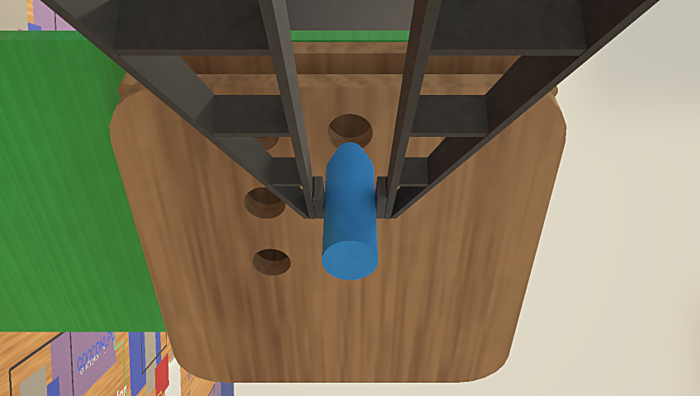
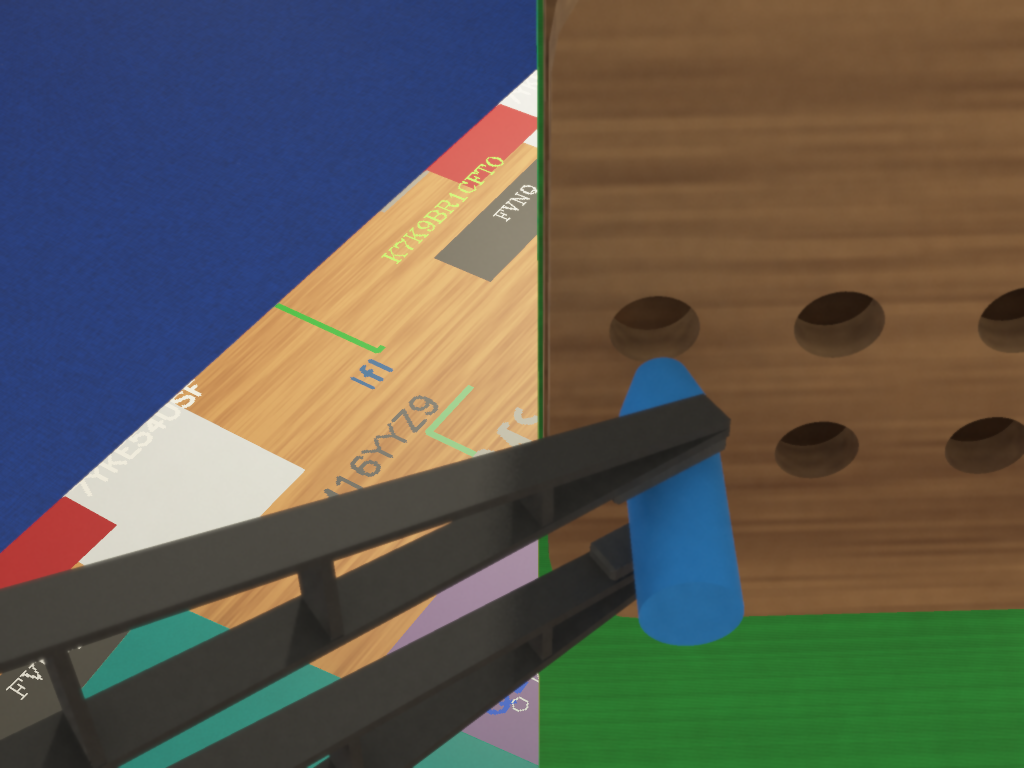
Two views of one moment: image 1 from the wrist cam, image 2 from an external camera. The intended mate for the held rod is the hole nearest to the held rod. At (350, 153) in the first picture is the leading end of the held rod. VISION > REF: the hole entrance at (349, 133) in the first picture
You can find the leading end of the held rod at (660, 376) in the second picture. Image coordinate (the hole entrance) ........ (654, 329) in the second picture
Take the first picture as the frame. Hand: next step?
It's lined up and straight, so guide it straight in.
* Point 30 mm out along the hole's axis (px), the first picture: (349, 204)
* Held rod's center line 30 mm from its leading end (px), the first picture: (350, 230)
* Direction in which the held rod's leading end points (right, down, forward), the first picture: [0.00, -0.65, 0.76]
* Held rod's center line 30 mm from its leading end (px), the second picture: (683, 549)
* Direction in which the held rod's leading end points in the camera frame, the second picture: [-0.02, -0.71, 0.71]
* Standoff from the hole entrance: 9 mm
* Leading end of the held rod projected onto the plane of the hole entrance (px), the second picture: (655, 329)
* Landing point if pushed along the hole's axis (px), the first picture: (350, 133)
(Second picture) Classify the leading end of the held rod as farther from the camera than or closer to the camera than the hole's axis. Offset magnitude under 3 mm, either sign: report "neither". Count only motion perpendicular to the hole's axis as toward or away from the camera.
neither
